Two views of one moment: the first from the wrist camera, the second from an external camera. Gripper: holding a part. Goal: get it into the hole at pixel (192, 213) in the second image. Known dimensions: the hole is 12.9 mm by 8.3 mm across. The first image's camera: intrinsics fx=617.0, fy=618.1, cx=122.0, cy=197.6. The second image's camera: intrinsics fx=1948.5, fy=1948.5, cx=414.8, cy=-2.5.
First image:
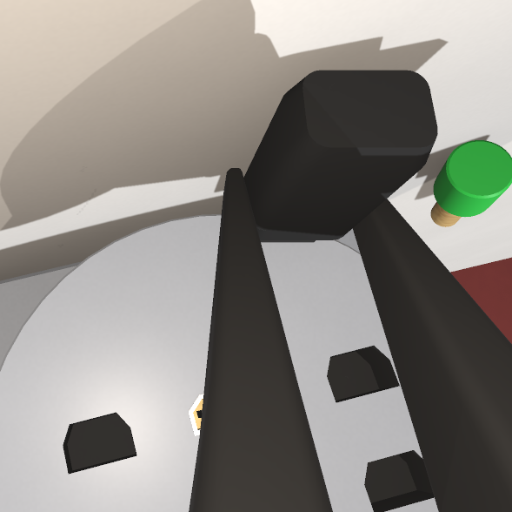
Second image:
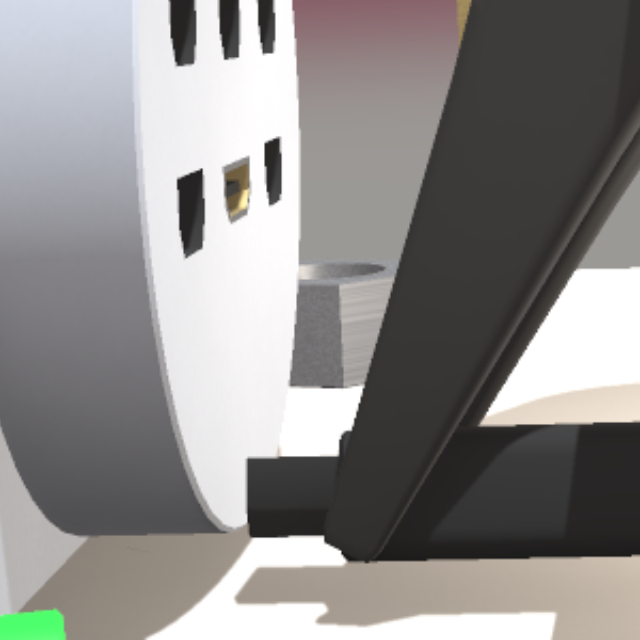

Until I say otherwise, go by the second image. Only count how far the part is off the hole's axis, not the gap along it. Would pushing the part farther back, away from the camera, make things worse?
Yes
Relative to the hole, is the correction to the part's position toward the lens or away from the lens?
Toward the lens
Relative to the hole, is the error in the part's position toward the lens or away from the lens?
Away from the lens
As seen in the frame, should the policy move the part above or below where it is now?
Above
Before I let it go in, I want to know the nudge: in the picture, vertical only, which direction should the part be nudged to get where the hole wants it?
Up
